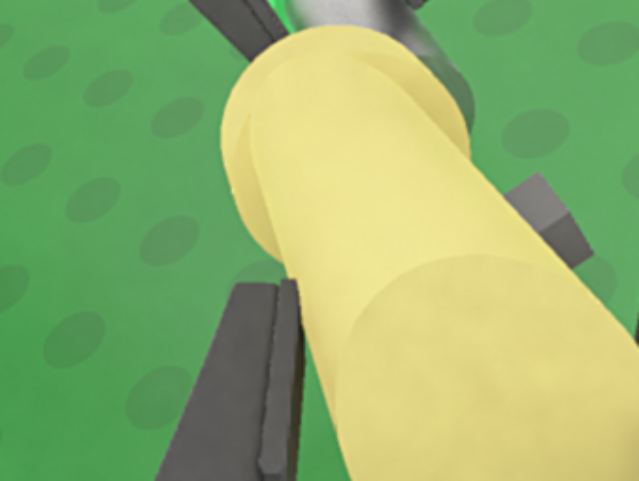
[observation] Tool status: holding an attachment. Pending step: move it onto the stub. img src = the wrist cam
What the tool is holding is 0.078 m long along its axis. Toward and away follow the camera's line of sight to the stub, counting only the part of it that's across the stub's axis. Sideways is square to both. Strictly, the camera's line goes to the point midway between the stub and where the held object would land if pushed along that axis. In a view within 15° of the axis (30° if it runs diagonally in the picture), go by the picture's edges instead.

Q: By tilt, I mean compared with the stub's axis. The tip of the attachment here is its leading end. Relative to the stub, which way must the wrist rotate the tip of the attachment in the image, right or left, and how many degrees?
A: Right, 3 degrees

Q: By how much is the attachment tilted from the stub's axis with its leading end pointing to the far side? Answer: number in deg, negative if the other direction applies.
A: 6

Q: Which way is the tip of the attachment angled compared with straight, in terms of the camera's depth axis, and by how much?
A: Away from the camera, 6°

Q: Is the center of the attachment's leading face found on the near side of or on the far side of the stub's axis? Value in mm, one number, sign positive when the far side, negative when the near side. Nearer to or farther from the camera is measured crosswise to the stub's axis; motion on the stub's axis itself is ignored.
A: -5.8

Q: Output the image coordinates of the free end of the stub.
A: (409, 119)

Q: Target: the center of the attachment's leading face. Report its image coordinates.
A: (333, 134)

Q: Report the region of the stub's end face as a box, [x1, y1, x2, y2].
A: [342, 55, 474, 180]

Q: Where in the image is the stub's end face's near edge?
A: (381, 64)

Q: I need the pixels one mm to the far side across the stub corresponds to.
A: 5.9

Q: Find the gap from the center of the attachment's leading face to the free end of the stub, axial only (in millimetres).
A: 4.0 mm

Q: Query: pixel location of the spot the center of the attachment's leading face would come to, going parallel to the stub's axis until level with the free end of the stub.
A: (328, 122)

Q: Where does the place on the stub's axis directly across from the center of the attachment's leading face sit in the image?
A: (415, 130)

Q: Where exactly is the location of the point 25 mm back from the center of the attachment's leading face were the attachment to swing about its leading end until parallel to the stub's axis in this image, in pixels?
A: (371, 220)

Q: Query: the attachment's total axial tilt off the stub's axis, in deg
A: 6 degrees
